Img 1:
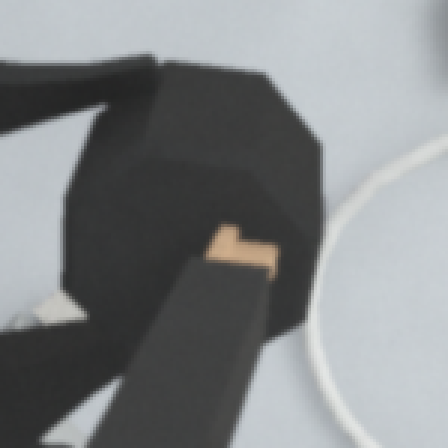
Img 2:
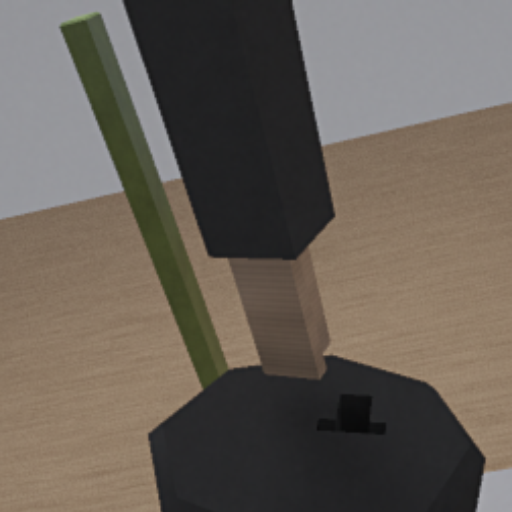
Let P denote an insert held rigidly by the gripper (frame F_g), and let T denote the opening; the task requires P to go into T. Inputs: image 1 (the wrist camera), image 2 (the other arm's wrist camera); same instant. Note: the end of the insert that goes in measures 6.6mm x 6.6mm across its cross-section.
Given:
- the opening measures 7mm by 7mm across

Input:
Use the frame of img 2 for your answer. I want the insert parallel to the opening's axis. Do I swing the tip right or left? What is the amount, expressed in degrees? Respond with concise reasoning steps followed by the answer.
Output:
Tip at (305, 359)
30 mm back along its center line: (221, 42)
If it were straight, that would be at (298, 32)
The difference has a component of 76.9 px left
At about 12.6 px/mm, that's 76.9 / 12.6 = 6.1 mm
Its rear end leans asin(6.1 / 30) = 12° that way, so its tip points right
Final answer: Left, 12°
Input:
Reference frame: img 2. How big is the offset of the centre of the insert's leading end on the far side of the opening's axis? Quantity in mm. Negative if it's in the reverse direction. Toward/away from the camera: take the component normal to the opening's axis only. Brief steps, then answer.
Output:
Img 2: tip at (305, 359), opening at (353, 413)
Img 1: tip at (248, 254), opening at (226, 285)
Let g be the gap along the axis, d the offset away from img 2's camera, and s the offset to the right in img 2
s ≈ -5.1 mm
In img 2 it looks 5.5 mm out along the axis: 0.82 g + 0.57 d + 0.02 s = 5.5
In img 1 it looks 2.2 mm across the axis (right is positive): 0.89 d + 0.46 s = 2.2
Solving: g = 3.3 mm, d = 5.1 mm
Final answer: 5.1
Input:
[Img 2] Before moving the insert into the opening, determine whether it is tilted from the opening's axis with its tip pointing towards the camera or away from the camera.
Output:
Away
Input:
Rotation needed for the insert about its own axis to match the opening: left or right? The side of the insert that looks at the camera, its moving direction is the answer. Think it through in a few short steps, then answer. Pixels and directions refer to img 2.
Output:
Across its tip, its midline runs from (278, 357) to (333, 362)
Matched to the opening, that would run from (275, 362) to (335, 356)
So it's rolled about 19° left
Final answer: Right
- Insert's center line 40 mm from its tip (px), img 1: (176, 421)
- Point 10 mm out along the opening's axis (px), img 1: (220, 331)
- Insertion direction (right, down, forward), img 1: [0.08, -0.60, 0.80]
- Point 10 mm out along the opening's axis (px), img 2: (356, 326)
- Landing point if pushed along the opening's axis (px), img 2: (306, 385)
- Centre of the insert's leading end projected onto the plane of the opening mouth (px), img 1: (249, 240)
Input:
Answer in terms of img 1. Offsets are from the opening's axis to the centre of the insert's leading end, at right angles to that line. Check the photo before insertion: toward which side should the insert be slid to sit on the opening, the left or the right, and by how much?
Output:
The left, 2.3 mm
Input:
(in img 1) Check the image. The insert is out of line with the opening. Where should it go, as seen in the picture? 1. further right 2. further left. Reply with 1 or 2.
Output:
2
